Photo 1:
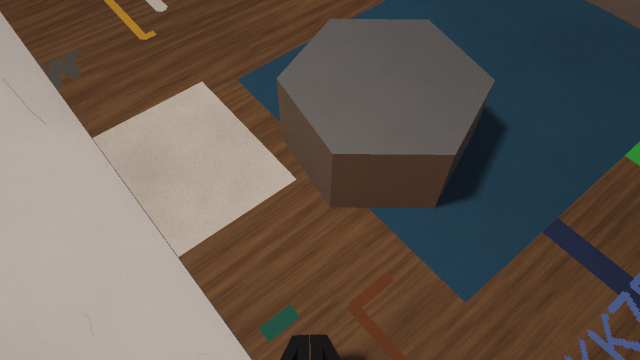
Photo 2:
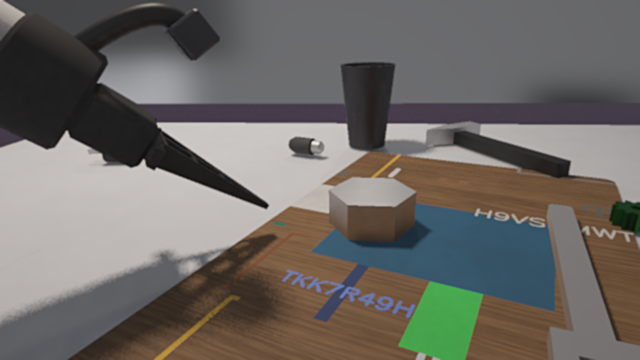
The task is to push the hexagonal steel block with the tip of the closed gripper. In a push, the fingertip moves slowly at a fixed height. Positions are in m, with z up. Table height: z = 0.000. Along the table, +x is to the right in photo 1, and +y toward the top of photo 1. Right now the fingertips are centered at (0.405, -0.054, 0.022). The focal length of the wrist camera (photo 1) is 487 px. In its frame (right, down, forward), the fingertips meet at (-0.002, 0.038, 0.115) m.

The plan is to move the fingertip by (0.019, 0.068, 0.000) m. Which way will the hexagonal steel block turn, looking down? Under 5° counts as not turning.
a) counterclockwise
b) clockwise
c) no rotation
c

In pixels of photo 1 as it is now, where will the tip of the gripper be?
(372, 124)

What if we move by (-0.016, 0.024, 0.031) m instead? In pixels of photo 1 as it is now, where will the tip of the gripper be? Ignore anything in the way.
(234, 184)
